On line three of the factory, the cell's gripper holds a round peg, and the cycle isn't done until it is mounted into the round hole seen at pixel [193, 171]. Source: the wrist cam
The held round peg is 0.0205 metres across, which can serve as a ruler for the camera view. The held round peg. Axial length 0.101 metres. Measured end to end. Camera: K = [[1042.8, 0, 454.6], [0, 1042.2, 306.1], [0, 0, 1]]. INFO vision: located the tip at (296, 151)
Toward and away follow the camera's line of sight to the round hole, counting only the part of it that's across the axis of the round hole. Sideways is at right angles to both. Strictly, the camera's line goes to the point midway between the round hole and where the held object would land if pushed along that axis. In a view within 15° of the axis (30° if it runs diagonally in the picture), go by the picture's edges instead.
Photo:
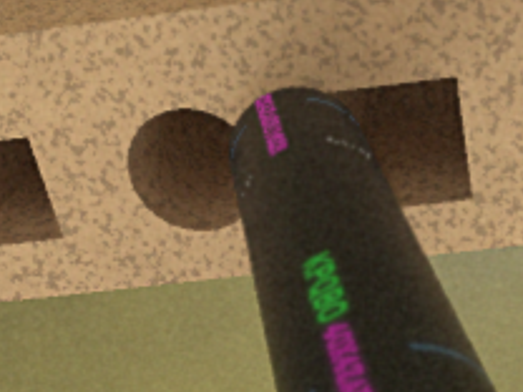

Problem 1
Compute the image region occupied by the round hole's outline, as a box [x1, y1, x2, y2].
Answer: [127, 108, 259, 231]
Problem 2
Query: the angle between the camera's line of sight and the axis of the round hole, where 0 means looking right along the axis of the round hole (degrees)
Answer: 27.0 deg
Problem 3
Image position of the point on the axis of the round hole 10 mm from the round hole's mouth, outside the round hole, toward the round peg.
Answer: (178, 197)
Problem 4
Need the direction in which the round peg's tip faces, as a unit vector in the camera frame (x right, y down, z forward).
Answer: [-0.26, -0.50, 0.83]
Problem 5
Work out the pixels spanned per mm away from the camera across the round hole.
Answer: 5.7
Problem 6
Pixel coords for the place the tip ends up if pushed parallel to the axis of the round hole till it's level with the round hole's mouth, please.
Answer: (300, 143)
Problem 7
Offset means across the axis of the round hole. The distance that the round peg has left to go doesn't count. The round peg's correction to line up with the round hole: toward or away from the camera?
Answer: Away
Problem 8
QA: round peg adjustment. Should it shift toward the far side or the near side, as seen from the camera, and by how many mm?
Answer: Far side, 13 mm
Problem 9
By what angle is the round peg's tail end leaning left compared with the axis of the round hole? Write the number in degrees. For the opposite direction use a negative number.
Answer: -14.1
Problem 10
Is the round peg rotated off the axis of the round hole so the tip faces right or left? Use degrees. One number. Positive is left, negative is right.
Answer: 14.1
